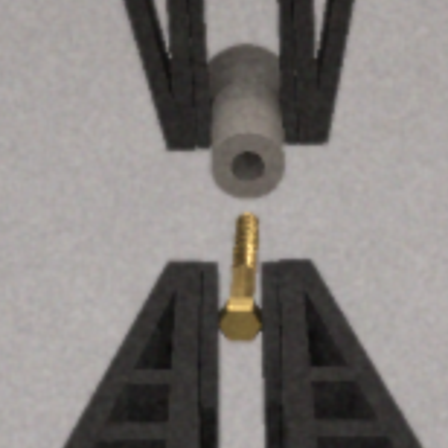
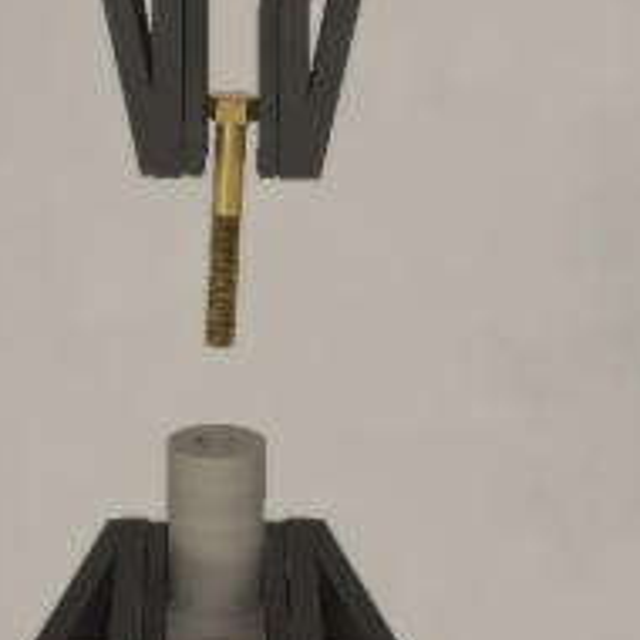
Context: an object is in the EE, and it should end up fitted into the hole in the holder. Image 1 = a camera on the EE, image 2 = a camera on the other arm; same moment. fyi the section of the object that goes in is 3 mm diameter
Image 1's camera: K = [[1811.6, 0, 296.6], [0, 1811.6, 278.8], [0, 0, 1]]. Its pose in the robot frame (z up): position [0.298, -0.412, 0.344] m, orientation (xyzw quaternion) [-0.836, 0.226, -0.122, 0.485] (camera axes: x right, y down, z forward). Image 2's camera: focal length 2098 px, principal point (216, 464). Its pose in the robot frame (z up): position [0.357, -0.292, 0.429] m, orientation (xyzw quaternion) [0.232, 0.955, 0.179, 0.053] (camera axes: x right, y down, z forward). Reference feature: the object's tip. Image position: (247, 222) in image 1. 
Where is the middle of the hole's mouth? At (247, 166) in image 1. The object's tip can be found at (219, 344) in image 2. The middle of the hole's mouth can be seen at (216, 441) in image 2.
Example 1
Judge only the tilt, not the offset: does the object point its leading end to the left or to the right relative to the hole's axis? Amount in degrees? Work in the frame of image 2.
3° left
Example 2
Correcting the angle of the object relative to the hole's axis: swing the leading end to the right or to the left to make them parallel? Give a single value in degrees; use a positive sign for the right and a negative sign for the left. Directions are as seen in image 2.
3
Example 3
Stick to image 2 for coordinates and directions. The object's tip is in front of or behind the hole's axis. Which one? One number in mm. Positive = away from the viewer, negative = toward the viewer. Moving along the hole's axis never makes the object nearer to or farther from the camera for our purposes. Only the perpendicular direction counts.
3.3
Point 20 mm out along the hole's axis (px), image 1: (249, 244)
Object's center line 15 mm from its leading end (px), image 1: (243, 285)
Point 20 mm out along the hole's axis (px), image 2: (217, 236)
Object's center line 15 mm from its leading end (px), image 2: (227, 189)
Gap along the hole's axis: 8.6 mm
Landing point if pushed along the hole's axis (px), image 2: (219, 429)
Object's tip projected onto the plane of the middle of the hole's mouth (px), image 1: (247, 190)
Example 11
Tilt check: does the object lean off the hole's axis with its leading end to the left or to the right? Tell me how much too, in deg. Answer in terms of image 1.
3° right
